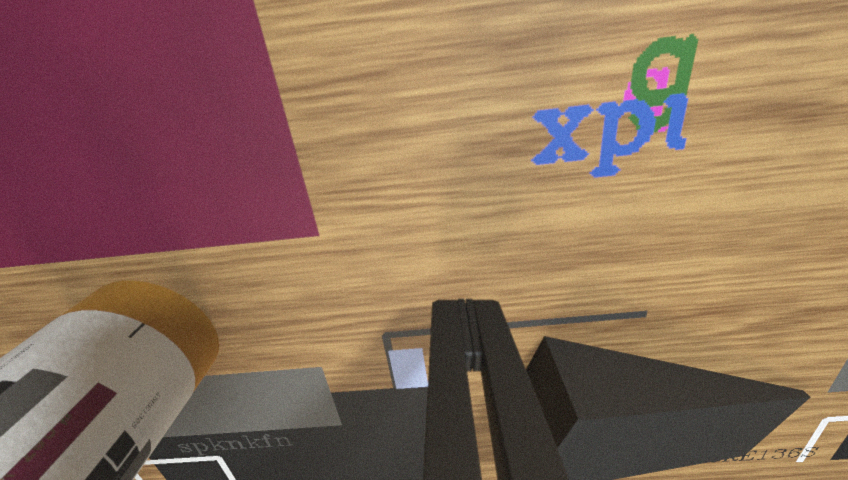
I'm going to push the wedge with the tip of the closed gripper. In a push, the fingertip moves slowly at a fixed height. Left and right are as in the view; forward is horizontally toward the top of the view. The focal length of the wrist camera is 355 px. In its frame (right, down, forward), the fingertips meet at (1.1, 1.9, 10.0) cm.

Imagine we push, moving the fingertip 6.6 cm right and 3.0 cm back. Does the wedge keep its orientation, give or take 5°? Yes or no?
Yes
